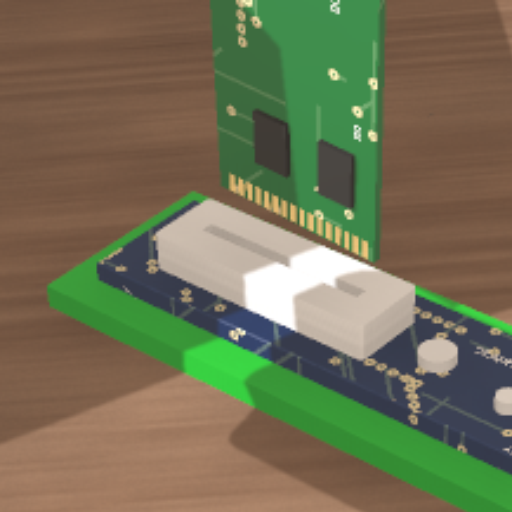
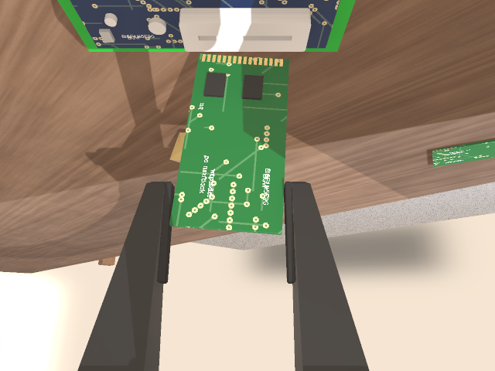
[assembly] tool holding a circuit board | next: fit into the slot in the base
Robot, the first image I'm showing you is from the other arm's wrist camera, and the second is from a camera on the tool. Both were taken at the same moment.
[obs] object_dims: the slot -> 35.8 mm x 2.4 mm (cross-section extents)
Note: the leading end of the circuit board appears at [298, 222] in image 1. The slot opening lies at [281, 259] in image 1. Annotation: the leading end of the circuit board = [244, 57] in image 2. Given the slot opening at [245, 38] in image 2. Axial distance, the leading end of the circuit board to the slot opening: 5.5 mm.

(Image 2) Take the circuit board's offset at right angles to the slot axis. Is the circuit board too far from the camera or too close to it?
Too far from the camera, by 4.2 mm.
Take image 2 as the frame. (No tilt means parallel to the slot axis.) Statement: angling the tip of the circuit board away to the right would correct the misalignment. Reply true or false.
false
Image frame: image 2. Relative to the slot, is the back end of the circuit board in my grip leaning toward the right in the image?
No
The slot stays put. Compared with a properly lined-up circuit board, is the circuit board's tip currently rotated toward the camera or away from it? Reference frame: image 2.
The tip is rotated 4.7° away from the camera.
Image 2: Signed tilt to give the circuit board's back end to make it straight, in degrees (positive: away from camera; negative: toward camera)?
+4.7°
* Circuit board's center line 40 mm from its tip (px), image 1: [294, 18]
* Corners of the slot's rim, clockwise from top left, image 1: [202, 229], [211, 224], [365, 290], [356, 297]
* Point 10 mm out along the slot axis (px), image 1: [280, 209]
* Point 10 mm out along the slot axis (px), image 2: [245, 59]
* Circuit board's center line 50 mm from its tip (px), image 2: [231, 172]
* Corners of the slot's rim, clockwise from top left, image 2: [198, 35], [292, 35], [291, 40], [198, 40]
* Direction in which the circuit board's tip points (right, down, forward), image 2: [0.08, -0.91, 0.40]
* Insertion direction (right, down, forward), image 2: [0.00, -0.95, 0.32]
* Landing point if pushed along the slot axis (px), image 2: [244, 45]
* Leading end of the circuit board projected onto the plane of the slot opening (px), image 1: [299, 249]
